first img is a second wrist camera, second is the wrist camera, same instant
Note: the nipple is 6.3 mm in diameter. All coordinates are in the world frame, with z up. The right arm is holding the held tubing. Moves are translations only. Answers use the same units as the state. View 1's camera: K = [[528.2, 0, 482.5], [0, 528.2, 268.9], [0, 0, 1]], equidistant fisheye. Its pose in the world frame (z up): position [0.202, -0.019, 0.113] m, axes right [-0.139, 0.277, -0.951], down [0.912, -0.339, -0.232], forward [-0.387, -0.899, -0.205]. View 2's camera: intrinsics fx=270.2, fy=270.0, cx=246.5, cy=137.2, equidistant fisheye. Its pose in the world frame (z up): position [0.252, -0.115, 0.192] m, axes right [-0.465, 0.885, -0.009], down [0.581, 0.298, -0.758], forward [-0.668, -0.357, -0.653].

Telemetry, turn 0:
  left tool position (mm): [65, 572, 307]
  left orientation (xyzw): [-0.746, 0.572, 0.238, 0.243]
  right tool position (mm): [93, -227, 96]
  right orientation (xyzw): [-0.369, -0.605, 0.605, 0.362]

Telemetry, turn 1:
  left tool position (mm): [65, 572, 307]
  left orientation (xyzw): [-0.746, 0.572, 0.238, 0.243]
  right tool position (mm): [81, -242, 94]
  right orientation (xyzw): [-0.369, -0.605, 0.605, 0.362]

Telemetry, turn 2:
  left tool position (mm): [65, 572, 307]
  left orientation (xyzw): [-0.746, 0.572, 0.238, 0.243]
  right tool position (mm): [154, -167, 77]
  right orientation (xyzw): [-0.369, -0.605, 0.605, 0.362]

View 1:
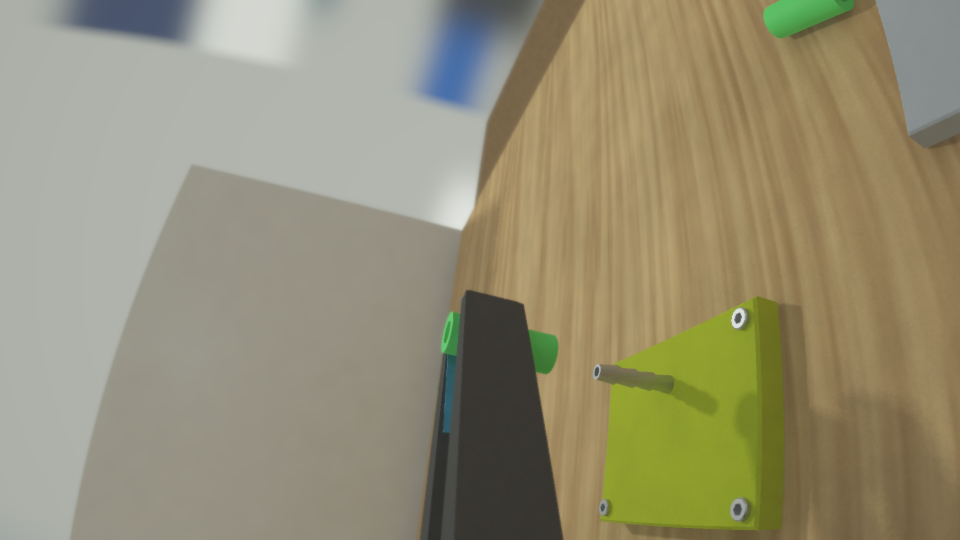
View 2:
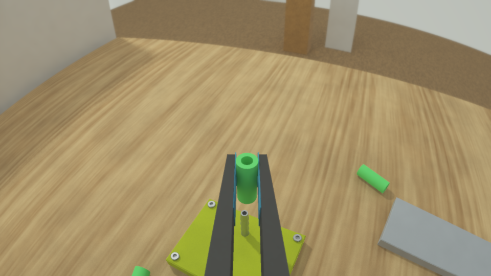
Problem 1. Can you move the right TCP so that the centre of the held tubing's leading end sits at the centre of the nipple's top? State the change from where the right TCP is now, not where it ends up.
[2, -1, -17]
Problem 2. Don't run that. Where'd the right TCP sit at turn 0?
[93, -227, 96]
